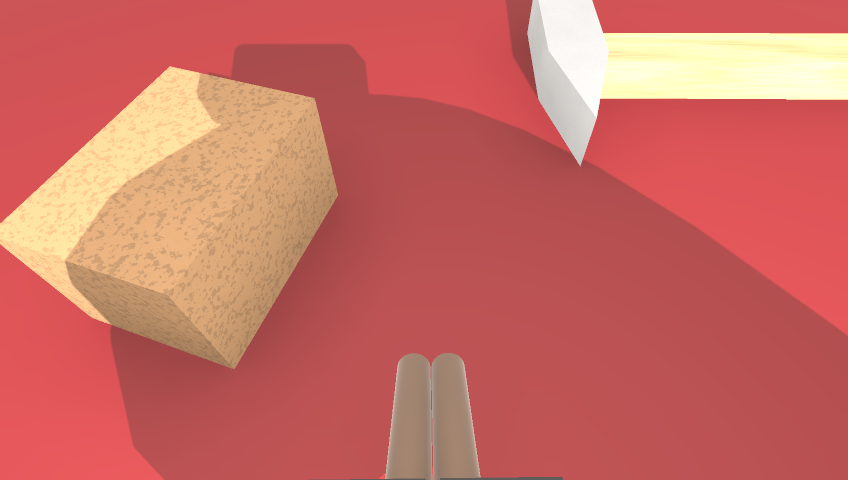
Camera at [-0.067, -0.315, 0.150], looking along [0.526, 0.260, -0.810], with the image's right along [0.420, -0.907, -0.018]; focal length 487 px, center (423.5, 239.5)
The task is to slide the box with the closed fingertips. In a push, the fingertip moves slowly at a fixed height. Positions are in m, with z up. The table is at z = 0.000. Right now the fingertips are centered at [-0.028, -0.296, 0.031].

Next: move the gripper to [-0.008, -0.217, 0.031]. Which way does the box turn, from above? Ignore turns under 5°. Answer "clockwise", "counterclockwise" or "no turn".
no turn

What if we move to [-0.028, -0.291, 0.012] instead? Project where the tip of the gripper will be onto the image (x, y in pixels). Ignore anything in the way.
[415, 394]

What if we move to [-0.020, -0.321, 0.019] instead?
[530, 404]
